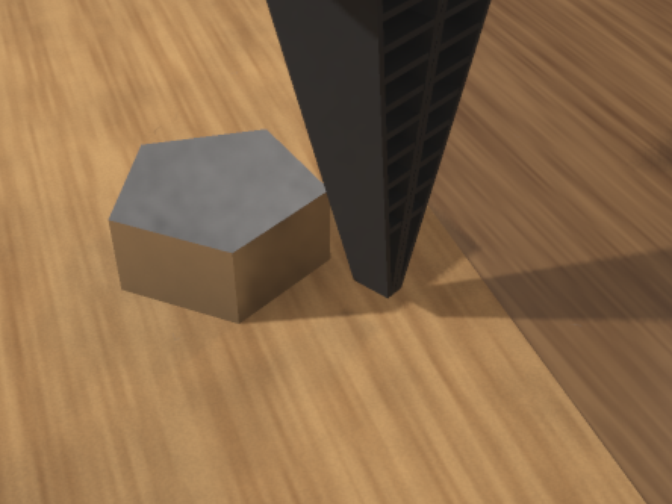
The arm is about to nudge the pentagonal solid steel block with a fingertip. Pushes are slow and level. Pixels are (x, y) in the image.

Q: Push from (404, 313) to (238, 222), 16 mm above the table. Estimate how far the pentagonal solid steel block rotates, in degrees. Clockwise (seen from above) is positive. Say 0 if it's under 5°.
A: 0
